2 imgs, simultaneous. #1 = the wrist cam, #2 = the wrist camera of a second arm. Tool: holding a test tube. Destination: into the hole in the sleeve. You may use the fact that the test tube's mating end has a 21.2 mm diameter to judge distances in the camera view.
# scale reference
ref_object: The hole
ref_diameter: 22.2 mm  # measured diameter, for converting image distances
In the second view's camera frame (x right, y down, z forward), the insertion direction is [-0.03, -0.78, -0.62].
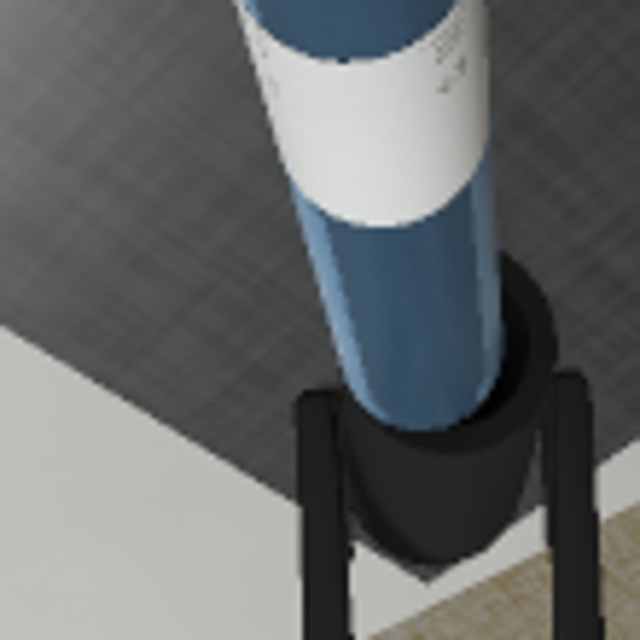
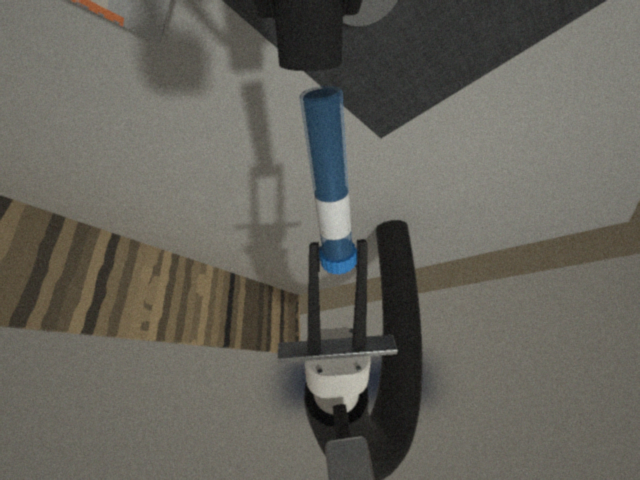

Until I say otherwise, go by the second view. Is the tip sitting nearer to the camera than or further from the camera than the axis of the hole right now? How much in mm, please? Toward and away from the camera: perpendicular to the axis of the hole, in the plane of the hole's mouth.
nearer, 4.7 mm
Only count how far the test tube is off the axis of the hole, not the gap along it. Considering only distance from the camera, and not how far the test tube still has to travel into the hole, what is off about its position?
It is too close to the camera
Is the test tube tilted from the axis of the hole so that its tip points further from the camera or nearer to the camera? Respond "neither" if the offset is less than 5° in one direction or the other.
neither
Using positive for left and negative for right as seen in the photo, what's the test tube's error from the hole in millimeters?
-4.6 mm
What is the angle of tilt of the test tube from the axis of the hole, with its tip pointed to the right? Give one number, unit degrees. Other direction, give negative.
-5
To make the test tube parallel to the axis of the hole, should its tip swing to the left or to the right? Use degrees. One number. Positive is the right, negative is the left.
5
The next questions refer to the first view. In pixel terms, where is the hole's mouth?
[449, 345]
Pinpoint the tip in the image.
[422, 351]
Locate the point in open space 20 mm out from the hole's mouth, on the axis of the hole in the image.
[456, 284]
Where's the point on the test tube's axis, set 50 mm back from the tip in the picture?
[389, 161]
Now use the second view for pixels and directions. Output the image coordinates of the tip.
[320, 91]
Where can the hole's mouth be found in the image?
[310, 64]
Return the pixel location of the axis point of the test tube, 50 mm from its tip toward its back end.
[329, 180]
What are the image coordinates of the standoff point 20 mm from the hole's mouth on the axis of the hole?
[311, 107]
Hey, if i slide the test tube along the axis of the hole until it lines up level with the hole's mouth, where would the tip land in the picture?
[320, 66]
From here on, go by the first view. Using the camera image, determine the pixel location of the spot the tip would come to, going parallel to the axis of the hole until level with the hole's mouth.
[419, 383]
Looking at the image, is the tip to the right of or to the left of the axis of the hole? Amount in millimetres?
left, 3.6 mm
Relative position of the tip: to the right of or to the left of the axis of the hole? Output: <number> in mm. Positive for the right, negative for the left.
-3.6
